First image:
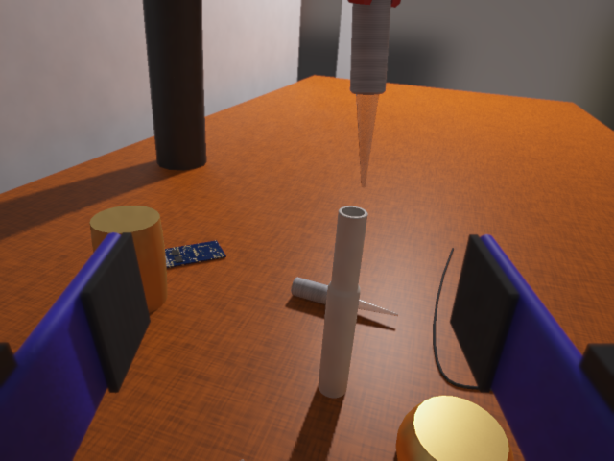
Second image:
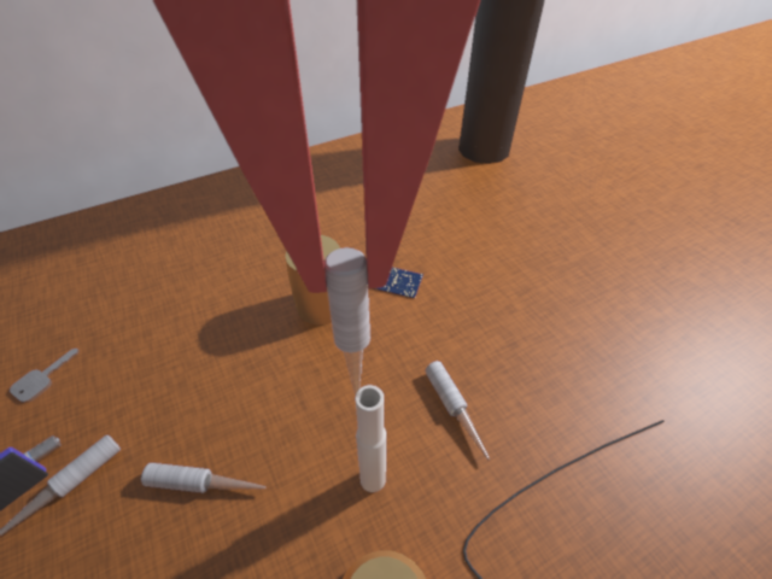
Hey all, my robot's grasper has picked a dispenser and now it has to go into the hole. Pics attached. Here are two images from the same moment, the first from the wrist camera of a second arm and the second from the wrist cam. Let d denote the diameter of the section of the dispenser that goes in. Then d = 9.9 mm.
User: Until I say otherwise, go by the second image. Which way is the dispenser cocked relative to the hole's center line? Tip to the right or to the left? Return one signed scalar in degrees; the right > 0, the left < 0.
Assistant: 0.2
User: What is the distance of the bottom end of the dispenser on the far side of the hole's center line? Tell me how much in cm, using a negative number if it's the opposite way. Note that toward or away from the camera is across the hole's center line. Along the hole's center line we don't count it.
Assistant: -0.8
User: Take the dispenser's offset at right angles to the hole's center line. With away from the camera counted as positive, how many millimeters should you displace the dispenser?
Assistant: 8 mm
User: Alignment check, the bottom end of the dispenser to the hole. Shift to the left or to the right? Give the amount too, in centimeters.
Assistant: 0.6 cm right
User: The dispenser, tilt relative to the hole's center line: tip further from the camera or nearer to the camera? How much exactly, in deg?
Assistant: 5.0° nearer
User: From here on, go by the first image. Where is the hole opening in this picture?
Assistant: [353, 211]
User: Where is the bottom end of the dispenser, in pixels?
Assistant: [363, 186]
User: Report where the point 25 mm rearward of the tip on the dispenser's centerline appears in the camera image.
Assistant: [365, 133]
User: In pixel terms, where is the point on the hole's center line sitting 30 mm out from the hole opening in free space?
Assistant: [359, 154]
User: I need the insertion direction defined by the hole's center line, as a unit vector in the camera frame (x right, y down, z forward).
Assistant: [-0.06, 0.89, 0.45]
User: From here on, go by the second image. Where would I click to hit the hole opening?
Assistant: [369, 397]
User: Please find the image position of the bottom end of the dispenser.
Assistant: [357, 396]
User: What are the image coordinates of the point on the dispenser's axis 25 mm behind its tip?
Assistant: [354, 364]
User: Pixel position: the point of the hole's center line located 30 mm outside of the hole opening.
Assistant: [368, 367]
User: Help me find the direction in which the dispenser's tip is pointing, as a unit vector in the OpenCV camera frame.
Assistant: [0.01, 0.73, 0.69]
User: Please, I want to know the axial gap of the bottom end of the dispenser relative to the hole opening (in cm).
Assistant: 1.7
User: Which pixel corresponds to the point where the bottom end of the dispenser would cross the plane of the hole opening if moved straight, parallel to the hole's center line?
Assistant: [358, 412]
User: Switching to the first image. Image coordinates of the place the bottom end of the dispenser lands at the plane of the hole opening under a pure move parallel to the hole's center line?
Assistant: [359, 220]
